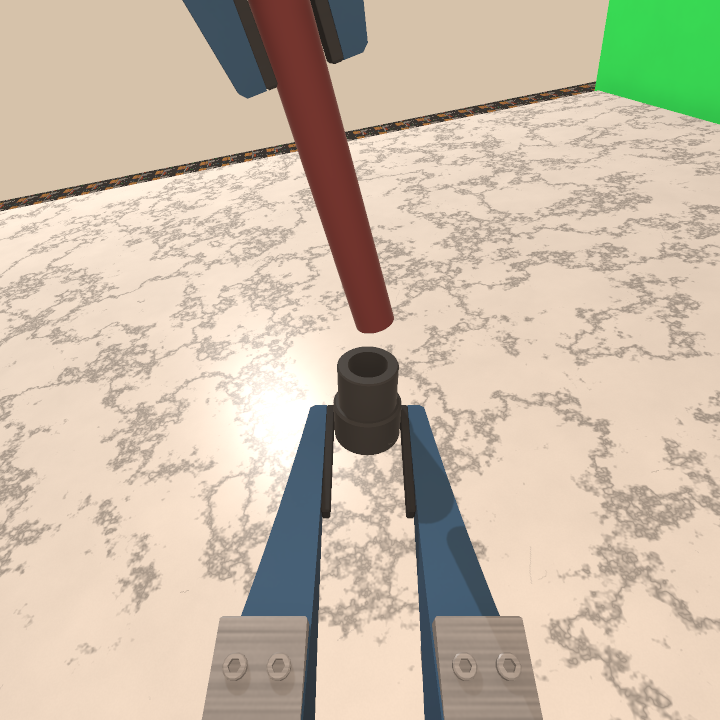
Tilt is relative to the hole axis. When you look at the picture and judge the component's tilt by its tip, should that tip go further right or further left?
The tip should go further left.
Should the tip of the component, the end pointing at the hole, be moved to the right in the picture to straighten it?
No
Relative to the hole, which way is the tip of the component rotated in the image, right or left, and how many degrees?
Right, 15 degrees
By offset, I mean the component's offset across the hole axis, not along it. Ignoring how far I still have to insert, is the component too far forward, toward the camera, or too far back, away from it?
It's too far back.
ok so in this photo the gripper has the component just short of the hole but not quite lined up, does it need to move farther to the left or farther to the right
farther to the left
